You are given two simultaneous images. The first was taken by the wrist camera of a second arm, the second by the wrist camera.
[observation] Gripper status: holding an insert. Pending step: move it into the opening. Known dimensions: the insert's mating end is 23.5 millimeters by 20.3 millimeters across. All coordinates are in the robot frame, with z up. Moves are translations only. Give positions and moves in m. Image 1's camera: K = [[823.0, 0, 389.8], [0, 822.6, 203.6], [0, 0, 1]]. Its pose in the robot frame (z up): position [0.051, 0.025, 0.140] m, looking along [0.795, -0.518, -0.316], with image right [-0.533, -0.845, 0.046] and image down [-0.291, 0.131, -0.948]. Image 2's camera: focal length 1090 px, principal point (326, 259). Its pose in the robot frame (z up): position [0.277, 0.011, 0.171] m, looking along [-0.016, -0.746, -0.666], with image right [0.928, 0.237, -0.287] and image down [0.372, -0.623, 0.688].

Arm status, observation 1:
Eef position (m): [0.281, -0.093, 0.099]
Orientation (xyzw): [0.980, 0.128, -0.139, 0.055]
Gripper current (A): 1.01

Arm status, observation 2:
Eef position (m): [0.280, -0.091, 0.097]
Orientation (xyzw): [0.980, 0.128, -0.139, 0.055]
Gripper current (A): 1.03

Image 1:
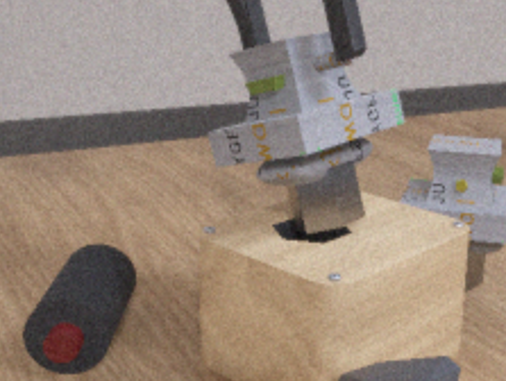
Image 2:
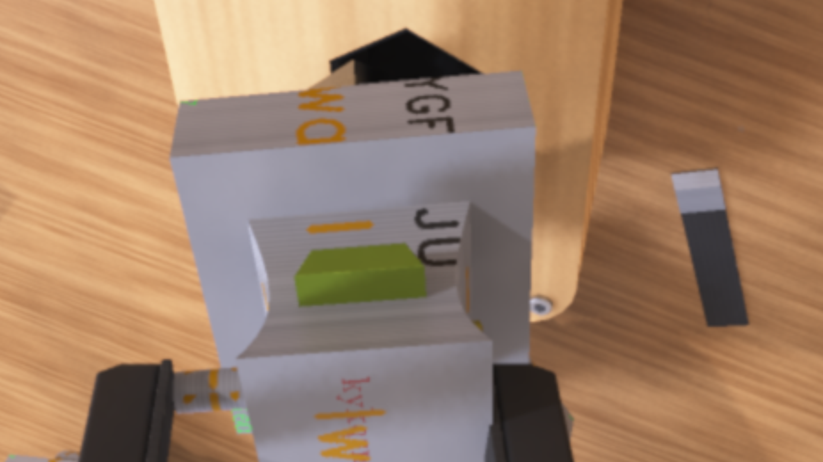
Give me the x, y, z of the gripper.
[0.280, -0.091, 0.097]
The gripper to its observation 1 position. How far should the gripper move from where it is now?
[0.001, -0.002, 0.002]
